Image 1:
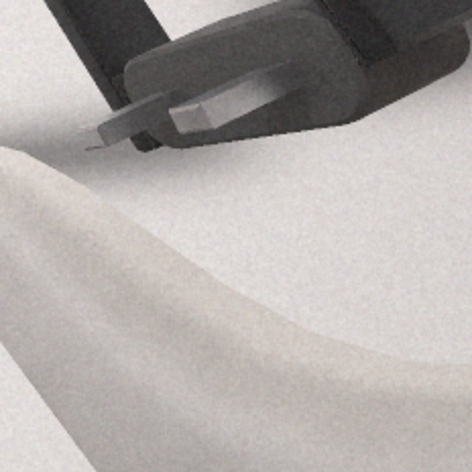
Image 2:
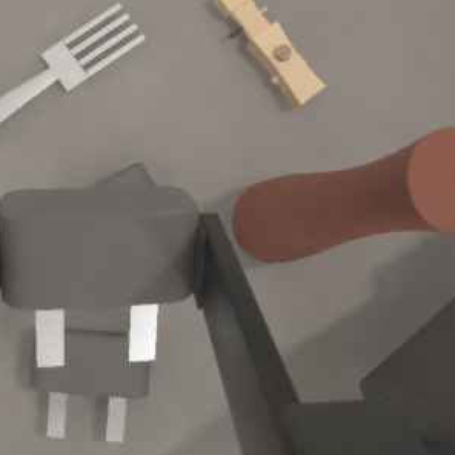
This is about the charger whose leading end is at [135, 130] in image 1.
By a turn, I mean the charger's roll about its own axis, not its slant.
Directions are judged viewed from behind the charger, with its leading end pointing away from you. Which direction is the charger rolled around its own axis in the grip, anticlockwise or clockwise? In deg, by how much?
9° anticlockwise
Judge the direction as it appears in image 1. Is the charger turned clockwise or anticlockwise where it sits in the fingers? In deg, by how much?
9° clockwise
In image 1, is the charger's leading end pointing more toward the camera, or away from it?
Toward
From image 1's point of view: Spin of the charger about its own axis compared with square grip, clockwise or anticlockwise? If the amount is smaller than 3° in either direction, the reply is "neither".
Clockwise
